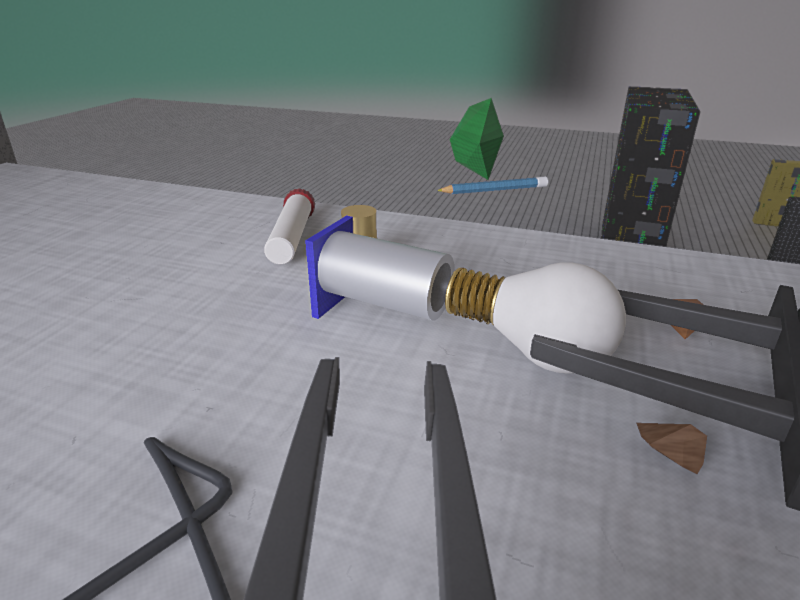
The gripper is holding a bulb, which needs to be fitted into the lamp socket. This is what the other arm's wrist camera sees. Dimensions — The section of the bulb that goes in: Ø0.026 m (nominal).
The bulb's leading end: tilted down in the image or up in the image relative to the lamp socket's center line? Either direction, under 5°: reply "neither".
neither
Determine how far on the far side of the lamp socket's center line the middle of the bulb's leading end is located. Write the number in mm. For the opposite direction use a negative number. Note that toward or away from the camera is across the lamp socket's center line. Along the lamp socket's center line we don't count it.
-0.1
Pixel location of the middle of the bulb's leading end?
(454, 290)
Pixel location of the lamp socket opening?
(441, 287)
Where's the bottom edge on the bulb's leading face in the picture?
(448, 312)
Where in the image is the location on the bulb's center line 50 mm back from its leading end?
(549, 313)
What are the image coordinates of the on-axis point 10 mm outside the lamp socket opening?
(458, 291)
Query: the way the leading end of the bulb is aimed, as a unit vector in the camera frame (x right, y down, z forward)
[-0.88, -0.22, 0.42]
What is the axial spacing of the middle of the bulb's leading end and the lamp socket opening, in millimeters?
7.3 mm
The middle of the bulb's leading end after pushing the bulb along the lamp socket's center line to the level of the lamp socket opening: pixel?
(441, 287)
